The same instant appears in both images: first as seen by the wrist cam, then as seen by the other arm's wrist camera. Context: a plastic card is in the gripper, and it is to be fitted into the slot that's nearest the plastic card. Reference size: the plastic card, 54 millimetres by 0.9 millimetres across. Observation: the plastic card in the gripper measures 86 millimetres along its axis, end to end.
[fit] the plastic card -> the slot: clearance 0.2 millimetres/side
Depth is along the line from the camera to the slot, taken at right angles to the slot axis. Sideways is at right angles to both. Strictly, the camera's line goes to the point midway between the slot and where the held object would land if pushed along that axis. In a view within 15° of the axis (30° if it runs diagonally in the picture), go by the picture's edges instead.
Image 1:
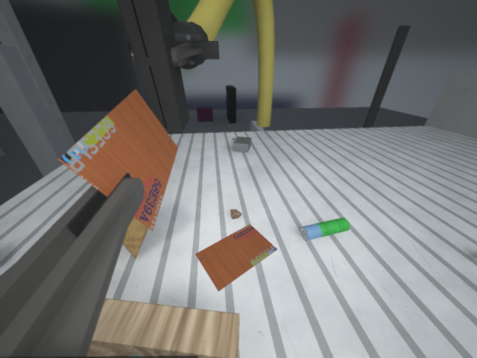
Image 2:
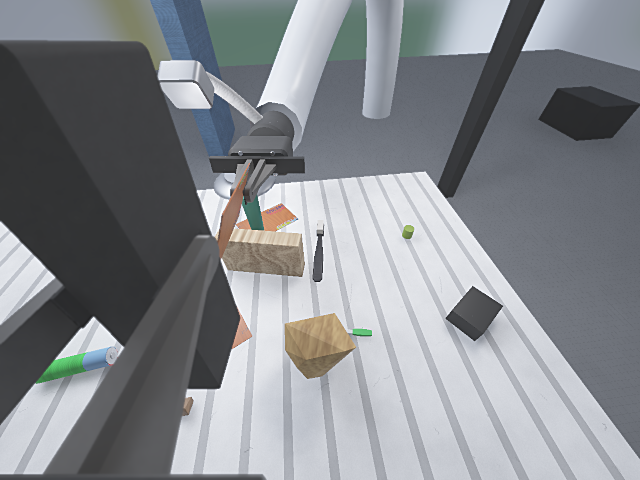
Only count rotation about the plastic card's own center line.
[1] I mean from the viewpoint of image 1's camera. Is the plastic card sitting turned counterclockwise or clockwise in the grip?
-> counterclockwise
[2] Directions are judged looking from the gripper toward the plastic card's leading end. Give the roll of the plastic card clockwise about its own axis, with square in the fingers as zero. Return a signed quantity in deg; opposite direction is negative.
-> -20.2
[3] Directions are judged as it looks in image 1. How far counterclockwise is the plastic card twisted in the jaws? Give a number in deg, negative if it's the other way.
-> +20.2
